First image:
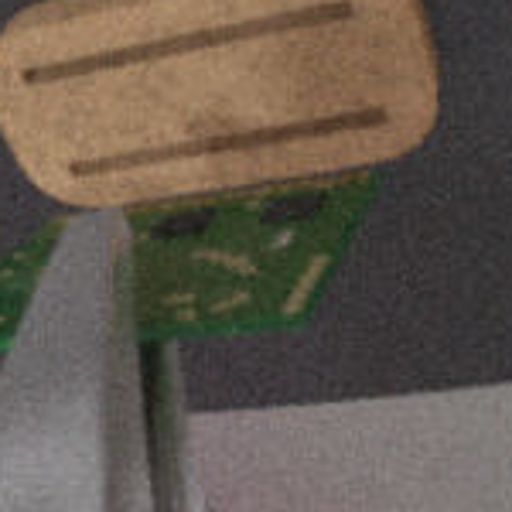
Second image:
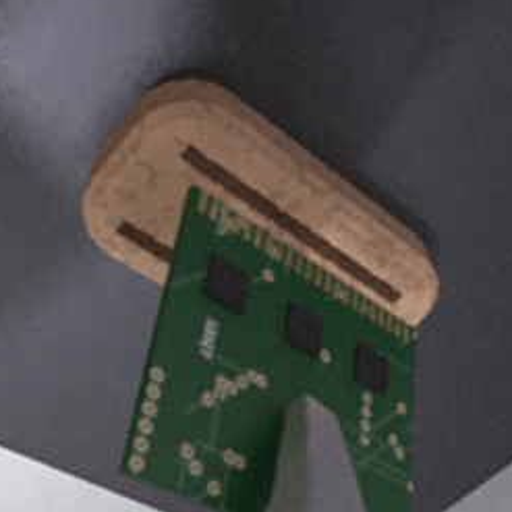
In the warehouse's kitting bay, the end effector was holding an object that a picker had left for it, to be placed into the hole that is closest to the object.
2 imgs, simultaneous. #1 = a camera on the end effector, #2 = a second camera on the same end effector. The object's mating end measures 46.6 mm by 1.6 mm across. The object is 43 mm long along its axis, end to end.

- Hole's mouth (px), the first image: [218, 145]
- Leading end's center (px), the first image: [210, 200]
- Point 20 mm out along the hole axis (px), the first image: [190, 240]
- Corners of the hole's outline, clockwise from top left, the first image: [66, 164], [382, 108], [387, 124], [73, 178]
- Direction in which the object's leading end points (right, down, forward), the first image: [0.36, -0.26, 0.90]
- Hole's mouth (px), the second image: [300, 232]
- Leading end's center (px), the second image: [313, 264]
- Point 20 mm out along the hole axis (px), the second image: [318, 307]
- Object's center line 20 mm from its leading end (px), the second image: [299, 376]
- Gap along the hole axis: 10.7 mm
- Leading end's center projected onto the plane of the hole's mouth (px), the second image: [303, 226]
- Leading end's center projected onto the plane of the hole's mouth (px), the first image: [223, 151]
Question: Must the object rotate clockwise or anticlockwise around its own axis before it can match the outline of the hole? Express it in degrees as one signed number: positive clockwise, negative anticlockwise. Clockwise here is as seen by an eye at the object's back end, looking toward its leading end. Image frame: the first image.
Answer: 0
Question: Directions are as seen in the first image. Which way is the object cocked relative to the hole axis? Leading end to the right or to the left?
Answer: Right
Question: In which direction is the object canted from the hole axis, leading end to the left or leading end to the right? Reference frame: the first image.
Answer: Right
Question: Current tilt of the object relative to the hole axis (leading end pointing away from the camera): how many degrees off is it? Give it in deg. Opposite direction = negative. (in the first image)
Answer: 18
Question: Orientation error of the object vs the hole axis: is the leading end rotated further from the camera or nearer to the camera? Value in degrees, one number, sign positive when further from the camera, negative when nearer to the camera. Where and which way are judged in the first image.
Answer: 18
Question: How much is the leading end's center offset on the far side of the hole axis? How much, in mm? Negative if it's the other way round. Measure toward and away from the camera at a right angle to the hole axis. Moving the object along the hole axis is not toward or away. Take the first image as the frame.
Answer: 0.8
